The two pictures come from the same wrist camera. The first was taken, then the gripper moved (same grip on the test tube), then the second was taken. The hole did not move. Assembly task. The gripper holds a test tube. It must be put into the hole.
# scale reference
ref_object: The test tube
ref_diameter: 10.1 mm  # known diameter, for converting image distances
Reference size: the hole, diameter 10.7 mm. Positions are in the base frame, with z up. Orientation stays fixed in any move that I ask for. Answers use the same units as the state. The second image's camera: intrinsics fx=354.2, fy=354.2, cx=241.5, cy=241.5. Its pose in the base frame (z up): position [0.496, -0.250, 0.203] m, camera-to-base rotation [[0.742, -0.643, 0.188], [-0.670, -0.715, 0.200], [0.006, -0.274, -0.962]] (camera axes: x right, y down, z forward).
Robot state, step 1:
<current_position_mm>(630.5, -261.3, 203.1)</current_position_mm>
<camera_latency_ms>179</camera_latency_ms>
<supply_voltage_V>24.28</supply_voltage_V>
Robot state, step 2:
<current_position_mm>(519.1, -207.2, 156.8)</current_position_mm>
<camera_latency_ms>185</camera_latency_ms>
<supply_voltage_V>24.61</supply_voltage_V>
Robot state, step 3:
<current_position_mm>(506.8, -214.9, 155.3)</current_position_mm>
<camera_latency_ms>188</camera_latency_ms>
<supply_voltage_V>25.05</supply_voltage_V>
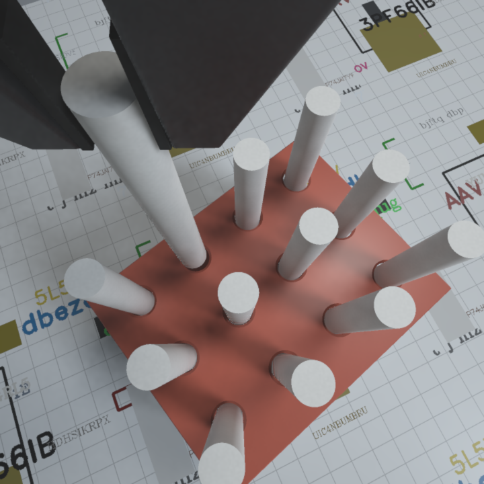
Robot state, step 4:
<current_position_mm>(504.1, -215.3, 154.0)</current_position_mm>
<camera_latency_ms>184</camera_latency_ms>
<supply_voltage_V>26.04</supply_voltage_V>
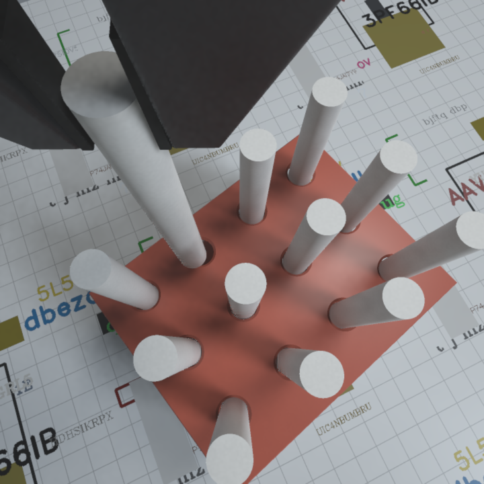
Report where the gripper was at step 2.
(519.1, -207.2, 156.8)
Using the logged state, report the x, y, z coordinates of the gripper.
(504.1, -215.3, 154.0)
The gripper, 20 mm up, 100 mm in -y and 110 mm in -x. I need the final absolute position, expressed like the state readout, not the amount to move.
(394.1, -315.3, 174.0)
